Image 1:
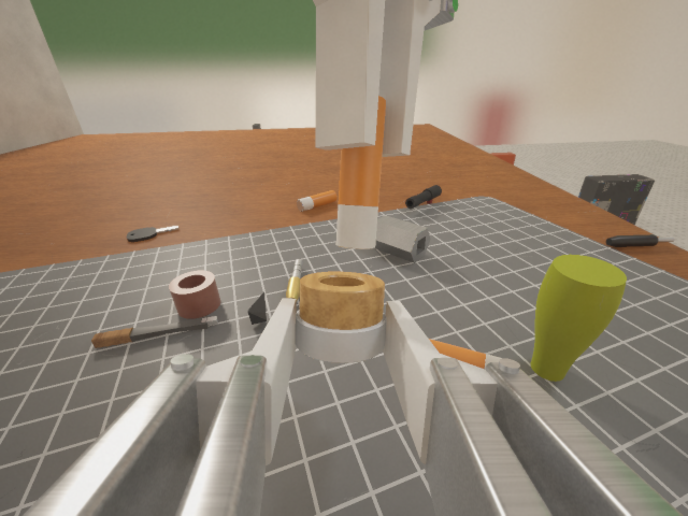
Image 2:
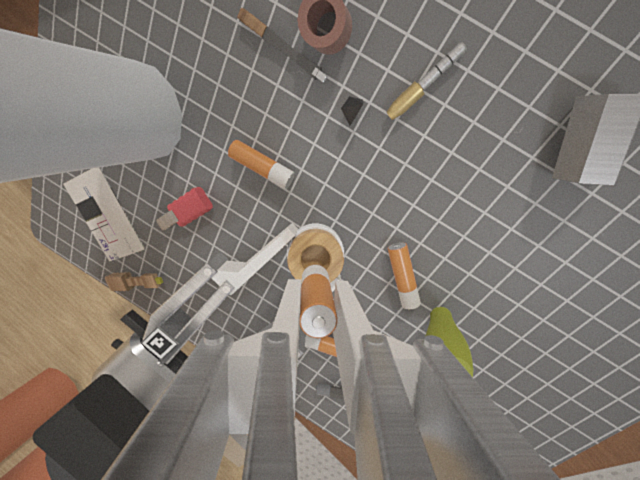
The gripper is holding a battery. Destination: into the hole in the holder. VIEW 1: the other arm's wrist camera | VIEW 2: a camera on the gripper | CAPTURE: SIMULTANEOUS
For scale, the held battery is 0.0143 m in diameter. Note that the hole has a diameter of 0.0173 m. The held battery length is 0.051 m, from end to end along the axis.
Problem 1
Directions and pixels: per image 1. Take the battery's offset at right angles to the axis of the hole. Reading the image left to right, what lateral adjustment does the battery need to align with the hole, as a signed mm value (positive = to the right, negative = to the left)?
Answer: -4.3 mm
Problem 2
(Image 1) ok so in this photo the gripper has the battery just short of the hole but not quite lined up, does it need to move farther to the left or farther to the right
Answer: farther to the left
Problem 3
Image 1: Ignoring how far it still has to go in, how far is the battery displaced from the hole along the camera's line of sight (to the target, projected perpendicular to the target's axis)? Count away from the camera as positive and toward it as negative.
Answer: -4.1 mm
